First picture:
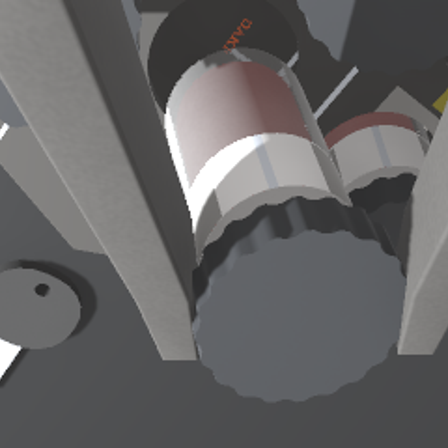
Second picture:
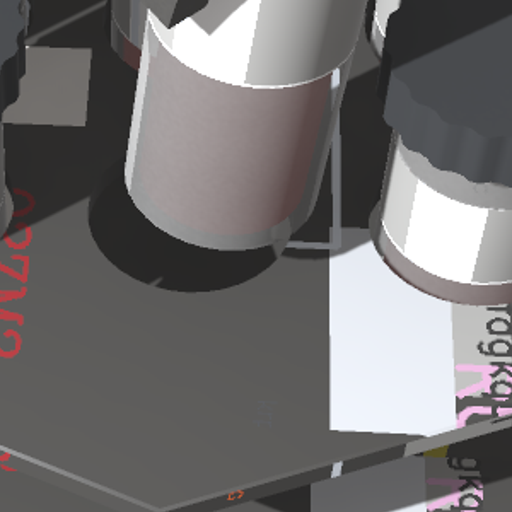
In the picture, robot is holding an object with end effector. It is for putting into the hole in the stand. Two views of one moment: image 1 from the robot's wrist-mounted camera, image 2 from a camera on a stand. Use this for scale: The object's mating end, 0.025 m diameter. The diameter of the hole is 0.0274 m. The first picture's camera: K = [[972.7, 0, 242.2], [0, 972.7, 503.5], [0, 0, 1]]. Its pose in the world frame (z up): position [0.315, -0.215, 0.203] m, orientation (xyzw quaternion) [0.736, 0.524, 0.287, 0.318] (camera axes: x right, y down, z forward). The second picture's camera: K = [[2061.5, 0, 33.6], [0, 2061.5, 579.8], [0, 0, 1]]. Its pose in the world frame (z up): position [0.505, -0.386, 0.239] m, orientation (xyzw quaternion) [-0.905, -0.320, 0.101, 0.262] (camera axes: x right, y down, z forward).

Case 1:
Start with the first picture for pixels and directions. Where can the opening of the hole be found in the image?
(224, 69)
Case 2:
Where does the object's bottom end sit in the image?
(234, 115)
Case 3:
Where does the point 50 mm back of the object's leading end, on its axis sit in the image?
(295, 296)
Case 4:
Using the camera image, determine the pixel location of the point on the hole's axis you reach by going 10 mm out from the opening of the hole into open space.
(228, 97)
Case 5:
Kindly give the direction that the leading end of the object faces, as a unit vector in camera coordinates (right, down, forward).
[-0.18, -0.77, 0.61]
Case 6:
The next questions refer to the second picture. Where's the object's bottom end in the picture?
(220, 185)
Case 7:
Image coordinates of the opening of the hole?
(190, 213)
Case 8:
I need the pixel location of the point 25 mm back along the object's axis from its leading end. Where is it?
(250, 32)
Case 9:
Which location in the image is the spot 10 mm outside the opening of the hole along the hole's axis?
(194, 160)
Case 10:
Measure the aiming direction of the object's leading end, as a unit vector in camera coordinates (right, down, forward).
[-0.07, 0.57, 0.82]
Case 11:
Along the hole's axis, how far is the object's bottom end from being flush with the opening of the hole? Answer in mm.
8.3 mm
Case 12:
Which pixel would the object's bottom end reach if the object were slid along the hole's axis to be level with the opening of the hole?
(216, 229)
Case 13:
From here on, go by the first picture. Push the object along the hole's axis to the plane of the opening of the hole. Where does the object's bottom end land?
(230, 91)
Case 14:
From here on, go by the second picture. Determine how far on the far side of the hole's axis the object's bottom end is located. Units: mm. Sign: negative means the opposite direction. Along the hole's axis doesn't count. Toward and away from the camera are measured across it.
-2.5
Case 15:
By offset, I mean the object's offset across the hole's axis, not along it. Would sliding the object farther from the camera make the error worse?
No
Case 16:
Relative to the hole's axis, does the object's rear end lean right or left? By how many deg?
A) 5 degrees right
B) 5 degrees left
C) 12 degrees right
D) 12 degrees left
A
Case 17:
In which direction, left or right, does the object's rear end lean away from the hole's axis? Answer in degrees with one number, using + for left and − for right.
-5
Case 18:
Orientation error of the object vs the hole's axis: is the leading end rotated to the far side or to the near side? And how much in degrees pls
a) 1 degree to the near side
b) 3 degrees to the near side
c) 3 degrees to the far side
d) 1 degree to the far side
b
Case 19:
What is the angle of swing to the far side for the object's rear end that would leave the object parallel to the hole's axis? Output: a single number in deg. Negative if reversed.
-3
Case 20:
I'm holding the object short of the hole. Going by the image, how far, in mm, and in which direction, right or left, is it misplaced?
3.6 mm, right
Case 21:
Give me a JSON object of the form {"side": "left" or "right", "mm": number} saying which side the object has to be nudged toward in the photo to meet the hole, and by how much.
{"side": "left", "mm": 3.6}
